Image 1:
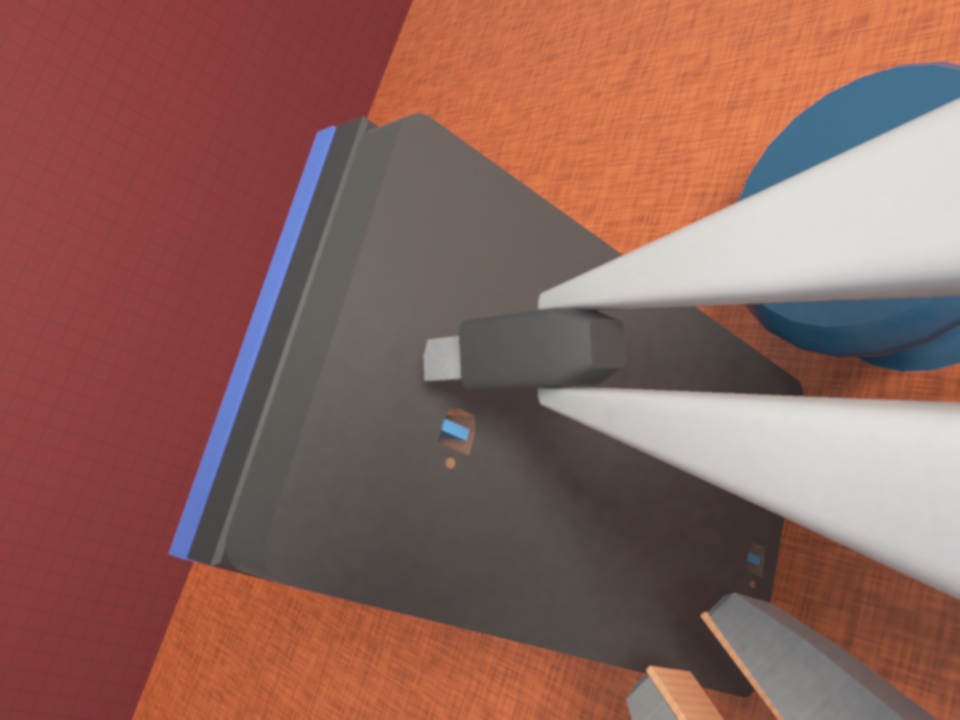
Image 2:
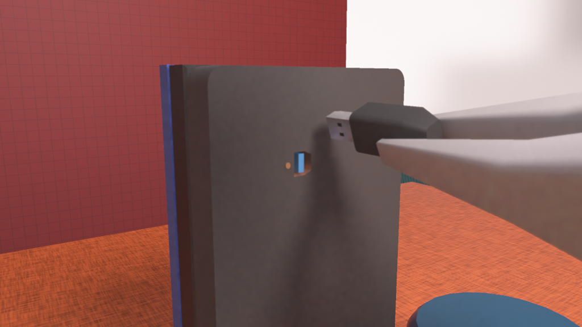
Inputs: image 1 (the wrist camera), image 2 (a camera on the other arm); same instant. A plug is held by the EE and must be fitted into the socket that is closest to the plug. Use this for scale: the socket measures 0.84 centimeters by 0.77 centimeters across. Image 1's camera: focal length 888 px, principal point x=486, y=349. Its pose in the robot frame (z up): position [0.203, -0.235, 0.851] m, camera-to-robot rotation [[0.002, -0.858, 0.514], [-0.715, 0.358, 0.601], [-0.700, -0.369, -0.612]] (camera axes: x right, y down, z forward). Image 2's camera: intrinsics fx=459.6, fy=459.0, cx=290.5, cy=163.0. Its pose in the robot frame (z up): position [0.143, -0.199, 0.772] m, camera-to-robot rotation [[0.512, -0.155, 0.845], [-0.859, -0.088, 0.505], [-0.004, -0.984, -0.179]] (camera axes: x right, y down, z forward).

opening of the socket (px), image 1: x=458, y=430
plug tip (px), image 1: x=439, y=360
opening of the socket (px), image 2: x=302, y=163
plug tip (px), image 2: x=335, y=122
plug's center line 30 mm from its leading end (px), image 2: x=411, y=134
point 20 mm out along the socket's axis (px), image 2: x=344, y=172
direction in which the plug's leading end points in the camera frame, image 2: [-0.67, -0.17, 0.72]
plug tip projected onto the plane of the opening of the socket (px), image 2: x=322, y=121
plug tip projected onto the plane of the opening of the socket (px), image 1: x=418, y=360
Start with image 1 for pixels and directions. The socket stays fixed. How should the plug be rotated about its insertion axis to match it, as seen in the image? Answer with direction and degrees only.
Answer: clockwise 22 degrees
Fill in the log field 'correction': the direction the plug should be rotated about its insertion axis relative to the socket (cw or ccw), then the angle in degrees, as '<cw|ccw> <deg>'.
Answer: cw 22
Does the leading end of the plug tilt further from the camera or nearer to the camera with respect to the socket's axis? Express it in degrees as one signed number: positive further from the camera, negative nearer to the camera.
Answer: -3
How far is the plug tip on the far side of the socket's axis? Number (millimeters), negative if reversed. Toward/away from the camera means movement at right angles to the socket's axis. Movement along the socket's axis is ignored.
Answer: -10.0
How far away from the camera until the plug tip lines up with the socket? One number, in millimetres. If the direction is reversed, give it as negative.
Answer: 10.0
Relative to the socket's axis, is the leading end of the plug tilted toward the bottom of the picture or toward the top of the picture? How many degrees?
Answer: down, 3 degrees
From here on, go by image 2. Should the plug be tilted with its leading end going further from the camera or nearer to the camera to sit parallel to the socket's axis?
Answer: further
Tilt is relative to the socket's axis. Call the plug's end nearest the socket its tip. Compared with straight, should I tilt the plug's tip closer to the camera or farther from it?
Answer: Farther from the camera.
